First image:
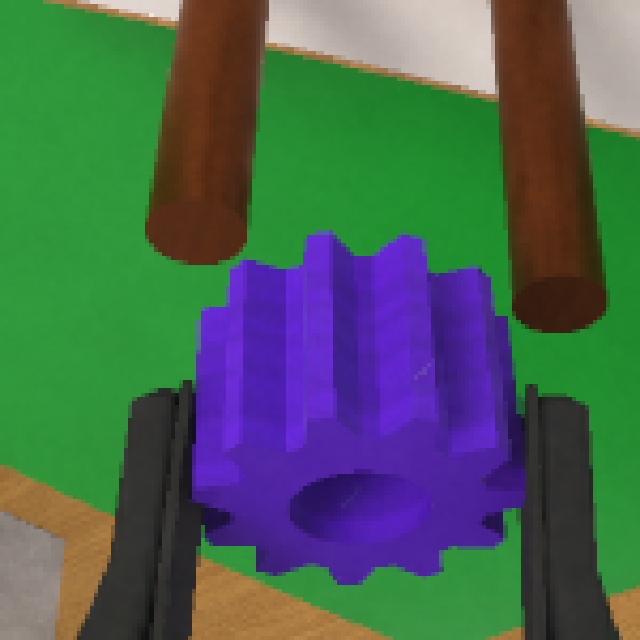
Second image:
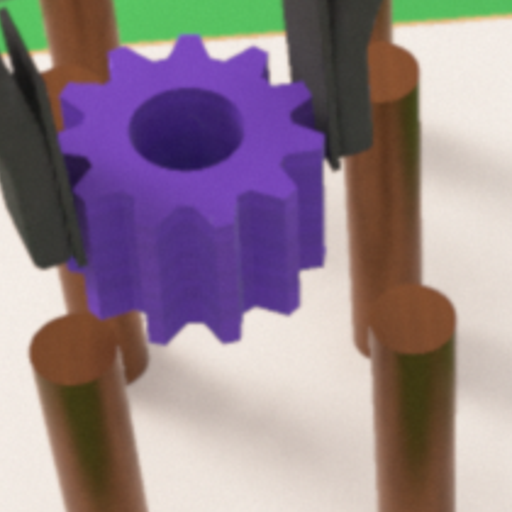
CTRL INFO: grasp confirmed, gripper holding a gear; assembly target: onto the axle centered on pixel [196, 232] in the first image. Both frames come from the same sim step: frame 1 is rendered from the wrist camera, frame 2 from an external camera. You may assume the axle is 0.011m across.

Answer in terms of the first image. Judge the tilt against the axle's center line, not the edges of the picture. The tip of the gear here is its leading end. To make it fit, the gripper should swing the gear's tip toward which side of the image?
Right

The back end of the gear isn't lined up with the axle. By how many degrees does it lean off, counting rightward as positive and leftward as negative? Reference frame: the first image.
+2°

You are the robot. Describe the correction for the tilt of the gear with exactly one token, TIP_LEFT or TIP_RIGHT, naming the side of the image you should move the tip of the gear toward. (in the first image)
TIP_RIGHT

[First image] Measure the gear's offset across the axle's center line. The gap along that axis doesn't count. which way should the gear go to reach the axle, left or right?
left

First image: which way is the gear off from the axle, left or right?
right

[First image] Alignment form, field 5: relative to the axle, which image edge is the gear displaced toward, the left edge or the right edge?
Right edge

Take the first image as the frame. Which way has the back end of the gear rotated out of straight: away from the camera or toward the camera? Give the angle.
Toward the camera, 2°

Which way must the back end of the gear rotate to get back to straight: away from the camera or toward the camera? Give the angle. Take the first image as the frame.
Away from the camera, 2°
